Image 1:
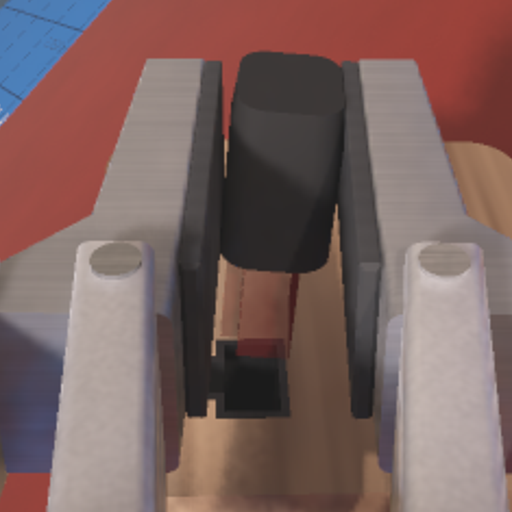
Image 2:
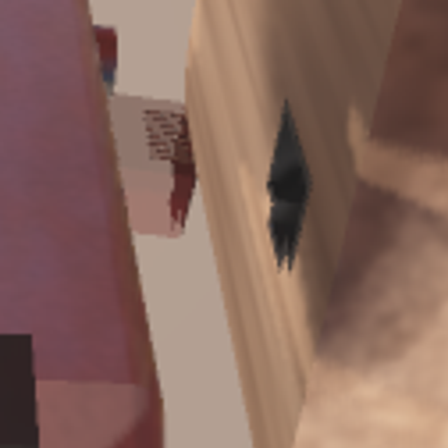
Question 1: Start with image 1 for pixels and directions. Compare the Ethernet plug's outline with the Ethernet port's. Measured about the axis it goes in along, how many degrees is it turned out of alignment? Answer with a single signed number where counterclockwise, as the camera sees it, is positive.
-3 degrees

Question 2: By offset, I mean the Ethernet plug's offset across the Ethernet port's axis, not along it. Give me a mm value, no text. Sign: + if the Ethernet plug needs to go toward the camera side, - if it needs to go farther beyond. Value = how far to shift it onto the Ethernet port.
-1.0

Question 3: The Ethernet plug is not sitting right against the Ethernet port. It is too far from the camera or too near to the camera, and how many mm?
Too near to the camera, by 1.0 mm.

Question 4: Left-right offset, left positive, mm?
-1.2 mm

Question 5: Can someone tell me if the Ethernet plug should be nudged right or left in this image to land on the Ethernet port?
It should be nudged left.

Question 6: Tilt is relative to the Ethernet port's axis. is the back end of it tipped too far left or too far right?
right
